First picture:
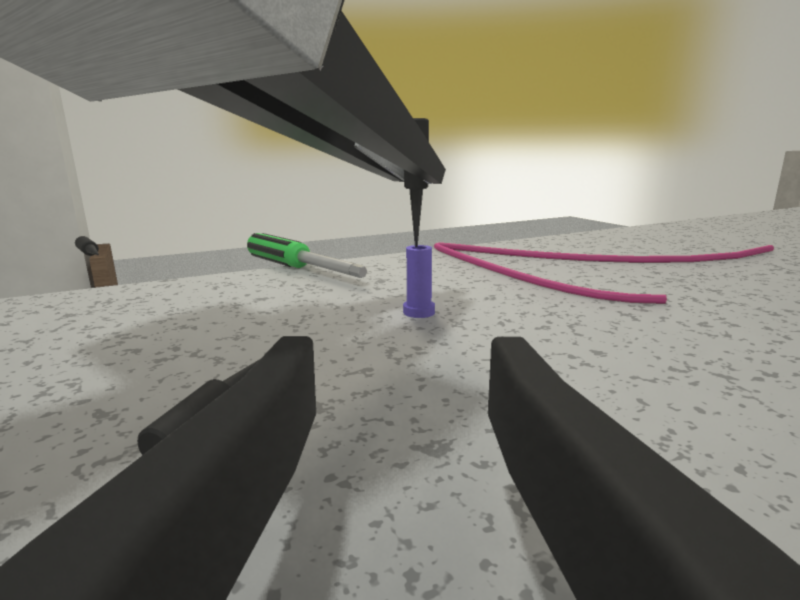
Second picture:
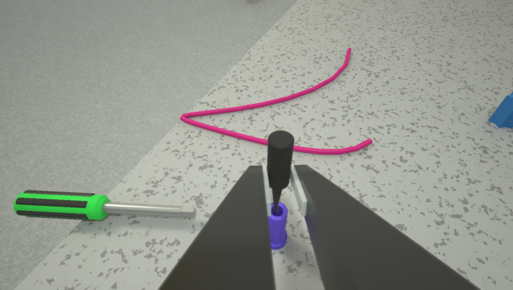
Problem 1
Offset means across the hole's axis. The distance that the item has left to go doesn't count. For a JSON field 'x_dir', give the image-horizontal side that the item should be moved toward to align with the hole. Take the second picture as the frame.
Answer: right

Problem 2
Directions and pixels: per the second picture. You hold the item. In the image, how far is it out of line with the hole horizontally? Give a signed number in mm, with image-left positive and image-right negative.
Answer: +1.1 mm

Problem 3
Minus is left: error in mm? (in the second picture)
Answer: -1.1 mm

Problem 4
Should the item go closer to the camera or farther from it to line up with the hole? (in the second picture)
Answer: Farther
